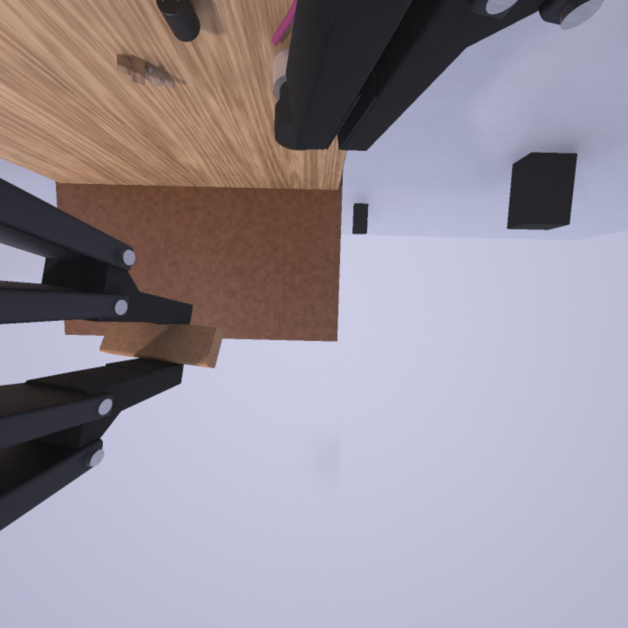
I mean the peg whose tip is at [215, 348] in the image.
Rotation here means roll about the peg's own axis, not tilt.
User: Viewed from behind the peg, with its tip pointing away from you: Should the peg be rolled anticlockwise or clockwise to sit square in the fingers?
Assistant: Clockwise

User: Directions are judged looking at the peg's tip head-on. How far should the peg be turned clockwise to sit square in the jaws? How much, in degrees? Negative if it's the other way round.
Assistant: -17

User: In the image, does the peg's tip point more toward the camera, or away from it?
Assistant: Toward

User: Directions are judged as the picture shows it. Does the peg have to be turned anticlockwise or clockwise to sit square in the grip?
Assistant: Anticlockwise

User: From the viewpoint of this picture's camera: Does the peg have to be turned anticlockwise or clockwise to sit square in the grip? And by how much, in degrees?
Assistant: Anticlockwise, 17 deg
